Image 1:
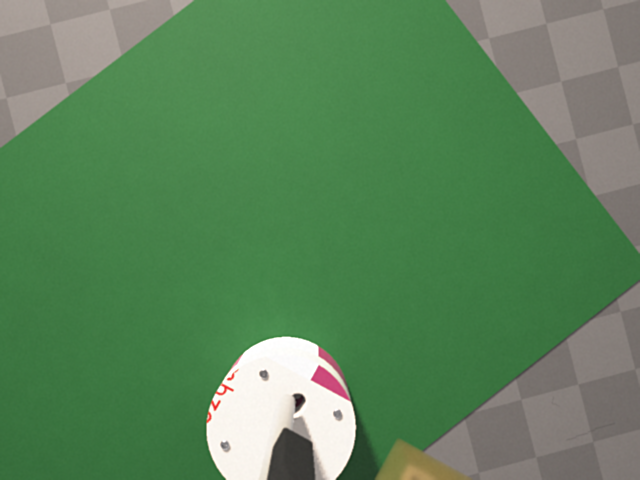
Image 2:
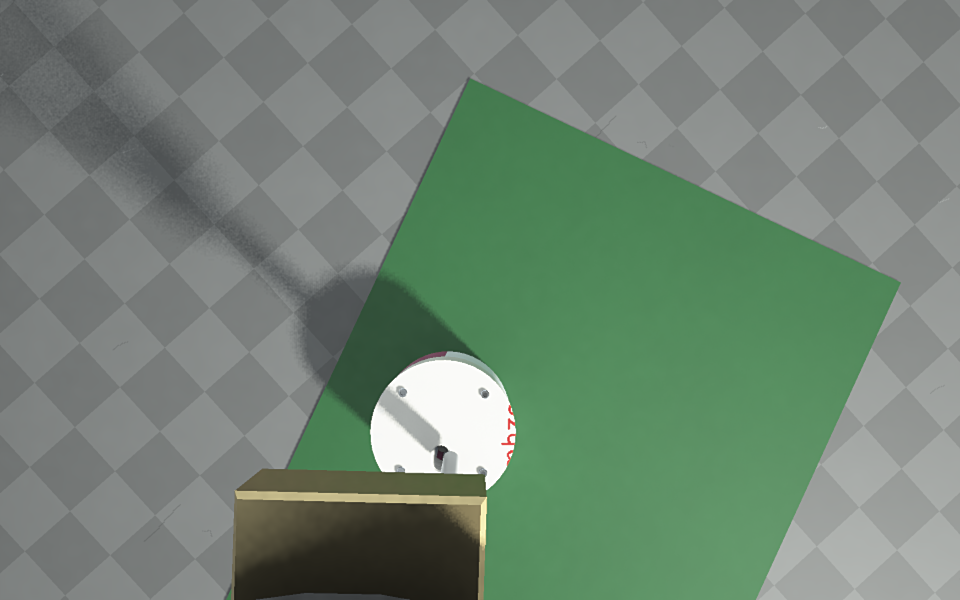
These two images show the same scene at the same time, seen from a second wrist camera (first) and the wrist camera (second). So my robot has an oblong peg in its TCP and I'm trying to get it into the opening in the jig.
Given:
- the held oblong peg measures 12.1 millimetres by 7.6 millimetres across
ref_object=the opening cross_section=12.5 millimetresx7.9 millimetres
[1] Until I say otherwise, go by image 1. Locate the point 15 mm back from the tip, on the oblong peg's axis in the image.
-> [282, 419]
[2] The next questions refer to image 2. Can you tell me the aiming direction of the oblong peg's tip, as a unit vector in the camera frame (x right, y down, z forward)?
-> [-0.02, 0.00, 1.00]
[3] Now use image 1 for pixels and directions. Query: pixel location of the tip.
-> [284, 406]
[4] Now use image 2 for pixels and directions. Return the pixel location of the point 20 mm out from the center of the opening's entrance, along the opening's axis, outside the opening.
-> [437, 474]
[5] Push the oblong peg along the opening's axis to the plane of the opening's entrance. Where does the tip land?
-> [451, 458]
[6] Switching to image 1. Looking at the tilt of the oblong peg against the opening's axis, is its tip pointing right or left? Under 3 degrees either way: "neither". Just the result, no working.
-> neither
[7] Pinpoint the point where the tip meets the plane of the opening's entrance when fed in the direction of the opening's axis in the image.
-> [285, 400]
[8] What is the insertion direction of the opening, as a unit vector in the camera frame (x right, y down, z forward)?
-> [-0.02, 0.00, 1.00]
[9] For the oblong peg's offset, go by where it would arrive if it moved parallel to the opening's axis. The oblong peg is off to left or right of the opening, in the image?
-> Left
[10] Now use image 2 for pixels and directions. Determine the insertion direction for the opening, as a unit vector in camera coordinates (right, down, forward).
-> [-0.02, 0.00, 1.00]
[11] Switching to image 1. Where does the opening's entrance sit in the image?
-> [295, 406]
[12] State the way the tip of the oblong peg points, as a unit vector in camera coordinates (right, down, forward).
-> [-0.02, 0.00, 1.00]
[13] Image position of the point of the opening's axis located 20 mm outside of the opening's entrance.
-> [293, 423]
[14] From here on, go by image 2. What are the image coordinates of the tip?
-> [450, 463]
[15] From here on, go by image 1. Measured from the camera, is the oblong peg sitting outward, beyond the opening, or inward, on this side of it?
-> Inward
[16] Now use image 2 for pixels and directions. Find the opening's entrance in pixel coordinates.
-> [440, 458]
